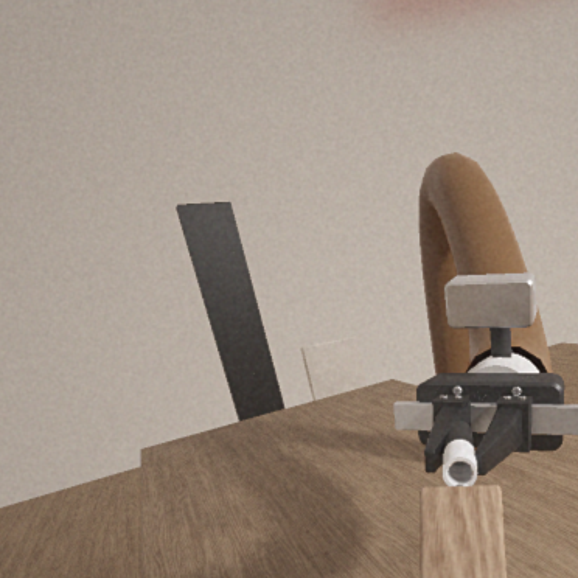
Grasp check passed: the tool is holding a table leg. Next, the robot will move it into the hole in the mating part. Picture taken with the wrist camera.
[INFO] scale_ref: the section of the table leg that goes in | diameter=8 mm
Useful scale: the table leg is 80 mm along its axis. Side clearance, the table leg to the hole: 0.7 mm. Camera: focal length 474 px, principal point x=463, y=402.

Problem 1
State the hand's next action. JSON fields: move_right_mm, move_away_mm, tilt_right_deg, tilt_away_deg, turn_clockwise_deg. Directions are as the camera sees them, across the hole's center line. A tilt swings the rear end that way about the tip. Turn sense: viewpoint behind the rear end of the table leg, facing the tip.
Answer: {"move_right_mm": 0.0, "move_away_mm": 0.0, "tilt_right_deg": 0, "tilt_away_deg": 0, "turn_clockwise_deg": 0}
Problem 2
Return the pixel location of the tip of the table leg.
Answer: x=460, y=494
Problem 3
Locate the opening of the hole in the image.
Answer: x=460, y=473
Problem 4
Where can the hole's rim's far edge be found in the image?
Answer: x=460, y=485
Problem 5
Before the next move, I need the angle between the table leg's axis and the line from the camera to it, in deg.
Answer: 23
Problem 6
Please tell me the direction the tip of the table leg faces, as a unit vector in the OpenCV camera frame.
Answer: [-0.02, -0.20, 0.98]
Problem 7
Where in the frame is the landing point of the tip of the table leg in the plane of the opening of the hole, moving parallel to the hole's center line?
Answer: x=460, y=473
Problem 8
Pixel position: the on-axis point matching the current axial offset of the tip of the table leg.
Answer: x=460, y=494
